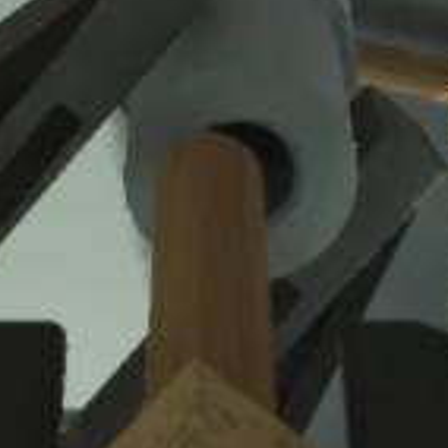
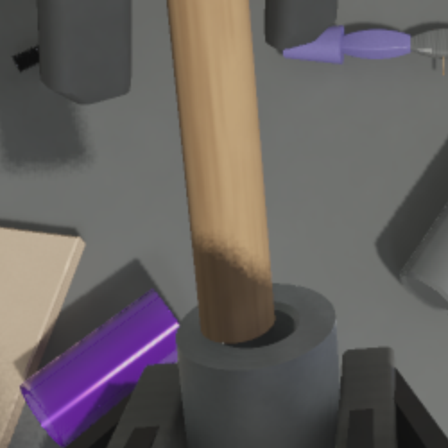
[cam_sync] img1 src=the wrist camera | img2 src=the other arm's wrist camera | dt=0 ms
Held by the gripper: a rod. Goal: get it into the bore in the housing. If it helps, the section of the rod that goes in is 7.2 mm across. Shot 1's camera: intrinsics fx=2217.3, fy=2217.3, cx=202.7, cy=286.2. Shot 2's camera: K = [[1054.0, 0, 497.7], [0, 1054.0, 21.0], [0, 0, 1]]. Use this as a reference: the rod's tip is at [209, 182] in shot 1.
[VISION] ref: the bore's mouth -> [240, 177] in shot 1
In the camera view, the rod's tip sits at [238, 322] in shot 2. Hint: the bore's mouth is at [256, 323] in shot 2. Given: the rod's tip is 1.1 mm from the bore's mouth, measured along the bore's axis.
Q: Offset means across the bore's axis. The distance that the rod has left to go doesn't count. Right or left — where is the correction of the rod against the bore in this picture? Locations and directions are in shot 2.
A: Right

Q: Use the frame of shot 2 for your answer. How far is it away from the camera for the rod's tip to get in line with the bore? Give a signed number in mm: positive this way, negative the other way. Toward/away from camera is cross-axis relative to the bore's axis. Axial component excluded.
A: +1.1

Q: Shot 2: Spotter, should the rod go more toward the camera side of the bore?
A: No

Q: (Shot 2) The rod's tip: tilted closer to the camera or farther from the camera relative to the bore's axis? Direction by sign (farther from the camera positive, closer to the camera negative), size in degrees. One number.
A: 0.0
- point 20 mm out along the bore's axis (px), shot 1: [245, 304]
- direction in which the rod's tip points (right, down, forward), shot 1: [0.00, -0.42, 0.91]
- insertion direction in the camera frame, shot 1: [0.00, -0.42, 0.91]
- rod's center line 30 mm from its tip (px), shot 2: [211, 33]
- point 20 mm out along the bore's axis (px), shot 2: [240, 139]
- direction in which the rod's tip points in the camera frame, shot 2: [0.01, 0.96, 0.28]
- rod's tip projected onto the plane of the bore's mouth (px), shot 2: [238, 332]
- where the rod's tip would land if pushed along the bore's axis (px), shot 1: [209, 176]

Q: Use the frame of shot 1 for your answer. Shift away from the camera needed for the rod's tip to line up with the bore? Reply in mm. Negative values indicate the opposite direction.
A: +0.1
